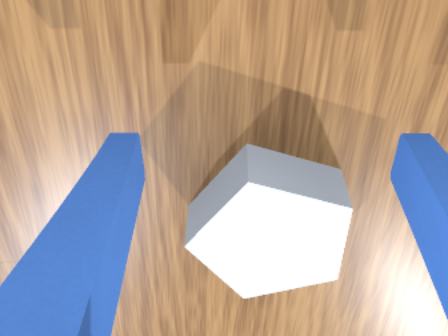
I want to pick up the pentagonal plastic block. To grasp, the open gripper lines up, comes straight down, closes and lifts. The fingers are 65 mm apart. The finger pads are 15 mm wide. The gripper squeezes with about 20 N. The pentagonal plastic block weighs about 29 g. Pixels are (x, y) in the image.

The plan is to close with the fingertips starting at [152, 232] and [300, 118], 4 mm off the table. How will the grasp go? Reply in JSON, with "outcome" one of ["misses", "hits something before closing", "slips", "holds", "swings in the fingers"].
{"outcome": "holds"}
